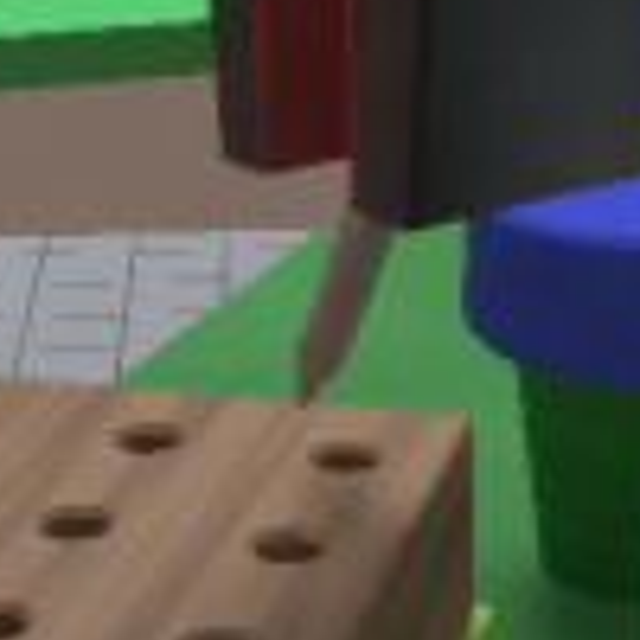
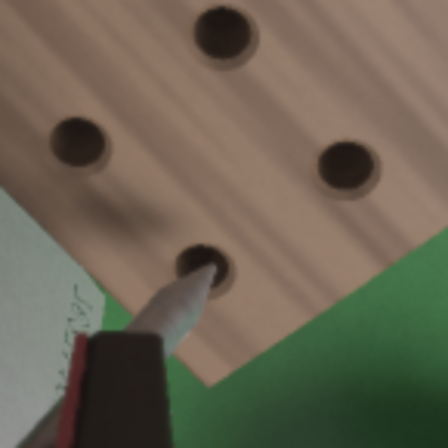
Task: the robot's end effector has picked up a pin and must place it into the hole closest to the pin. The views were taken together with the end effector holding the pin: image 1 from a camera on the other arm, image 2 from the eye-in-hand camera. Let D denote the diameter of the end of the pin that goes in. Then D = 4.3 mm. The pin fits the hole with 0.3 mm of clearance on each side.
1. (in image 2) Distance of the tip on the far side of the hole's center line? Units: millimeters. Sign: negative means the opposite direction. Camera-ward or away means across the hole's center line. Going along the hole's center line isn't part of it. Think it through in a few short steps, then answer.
Image 2: tip at [212, 267], hole at [201, 271]
Image 1: tip at [300, 408], hole at [345, 456]
Let g be the gap along the axis, d the offset away from image 2's camera, and s the offset to the right in image 2
s ≈ 1.0 mm
In image 2 it looks -0.5 mm out along the axis: 0.54 g + 0.84 d = -0.5
In image 1 it looks 3.8 mm out along the axis: 0.92 g + 0.2 d + 0.34 s = 3.8
Solving: g = 4.5 mm, d = -3.5 mm
Answer: -3.5
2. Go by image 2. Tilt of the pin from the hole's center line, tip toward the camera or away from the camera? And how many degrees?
5° toward
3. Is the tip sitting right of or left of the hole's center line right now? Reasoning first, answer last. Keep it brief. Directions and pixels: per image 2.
Tip at [212, 267], hole at [201, 271]
Gap along the axis ≈ 4.6 mm
Pushed straight in, it lands at [214, 239]
Its miss has a component of 11.0 px right
Scale that way ≈ 11.21 px/mm
Offset = 11.0 / 11.21 = 1.0 mm
Answer: Right
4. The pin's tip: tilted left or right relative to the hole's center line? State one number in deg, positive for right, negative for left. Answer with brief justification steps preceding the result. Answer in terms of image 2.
Tip at [212, 267]
10 mm back along its center line: [157, 330]
If it were straight, that would be at [208, 332]
The difference has a component of 51.1 px left
At about 12.2 px/mm, that's 51.1 / 12.2 = 4.2 mm
Its rear end leans asin(4.2 / 10) = 25° that way, so its tip points right
Answer: 25
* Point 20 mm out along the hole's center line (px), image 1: [342, 215]
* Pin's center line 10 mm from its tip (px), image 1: [335, 312]
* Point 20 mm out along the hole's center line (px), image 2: [190, 404]
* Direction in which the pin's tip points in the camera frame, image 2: [0.42, -0.36, 0.83]
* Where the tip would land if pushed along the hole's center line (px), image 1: [301, 461]
